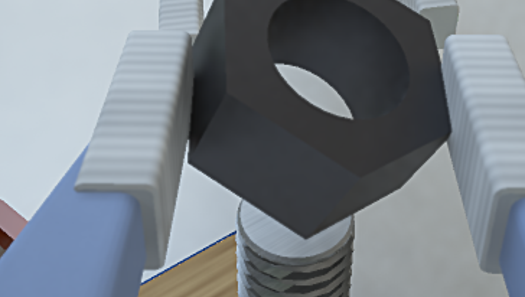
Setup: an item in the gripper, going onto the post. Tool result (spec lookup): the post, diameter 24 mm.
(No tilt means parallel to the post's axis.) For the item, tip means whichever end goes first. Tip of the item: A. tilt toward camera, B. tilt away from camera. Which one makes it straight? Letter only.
A
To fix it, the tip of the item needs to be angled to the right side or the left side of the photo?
It needs to be angled to the right side.
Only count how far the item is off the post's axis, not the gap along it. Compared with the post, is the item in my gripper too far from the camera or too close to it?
It's too close to the camera.
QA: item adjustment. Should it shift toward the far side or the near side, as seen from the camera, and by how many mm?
Far side, 1 mm
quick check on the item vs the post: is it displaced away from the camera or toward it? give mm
toward the camera, 1 mm
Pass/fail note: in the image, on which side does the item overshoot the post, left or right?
Left
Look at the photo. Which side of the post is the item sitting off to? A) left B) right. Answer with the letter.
A
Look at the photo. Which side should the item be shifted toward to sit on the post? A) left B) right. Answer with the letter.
B
